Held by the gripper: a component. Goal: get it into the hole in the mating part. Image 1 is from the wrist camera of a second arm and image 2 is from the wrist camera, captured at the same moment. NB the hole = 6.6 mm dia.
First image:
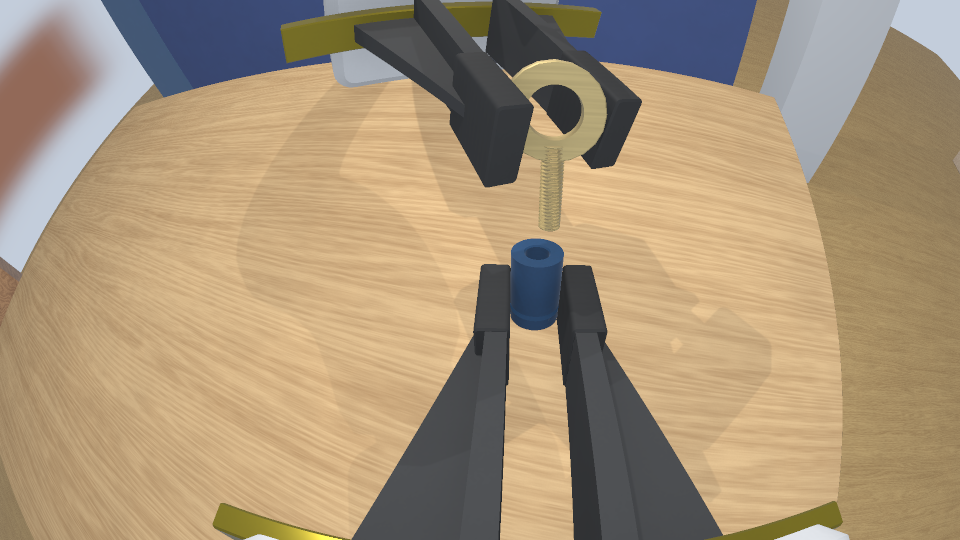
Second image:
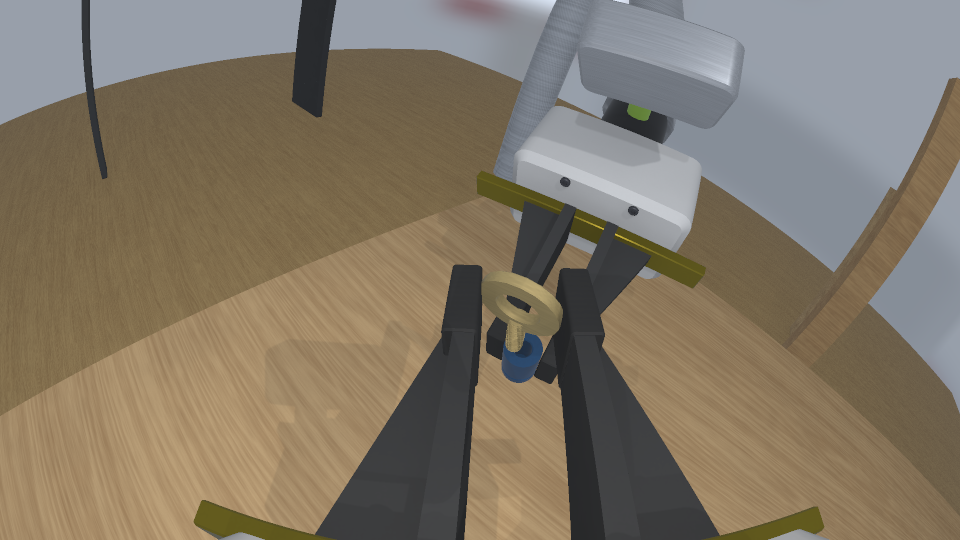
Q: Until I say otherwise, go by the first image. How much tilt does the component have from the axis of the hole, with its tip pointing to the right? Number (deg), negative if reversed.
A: 0
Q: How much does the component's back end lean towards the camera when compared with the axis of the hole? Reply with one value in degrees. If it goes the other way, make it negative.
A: 0
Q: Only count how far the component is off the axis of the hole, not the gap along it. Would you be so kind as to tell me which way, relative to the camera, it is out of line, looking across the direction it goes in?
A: Away from the camera
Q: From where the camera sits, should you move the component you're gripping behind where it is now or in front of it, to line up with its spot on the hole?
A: In front
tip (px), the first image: [549, 226]
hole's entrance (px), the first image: [537, 252]
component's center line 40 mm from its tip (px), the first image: [555, 73]
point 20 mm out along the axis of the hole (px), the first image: [540, 183]
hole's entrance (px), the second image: [523, 348]
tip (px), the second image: [513, 344]
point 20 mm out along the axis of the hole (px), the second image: [528, 327]
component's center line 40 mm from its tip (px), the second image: [523, 289]
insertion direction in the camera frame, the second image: [0.01, 0.52, 0.85]
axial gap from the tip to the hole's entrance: 7 mm
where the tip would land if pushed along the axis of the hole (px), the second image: [512, 350]
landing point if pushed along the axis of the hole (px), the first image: [547, 247]
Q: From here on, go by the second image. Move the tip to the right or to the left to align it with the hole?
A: right
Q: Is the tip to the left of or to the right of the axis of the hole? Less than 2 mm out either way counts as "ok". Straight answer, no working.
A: left
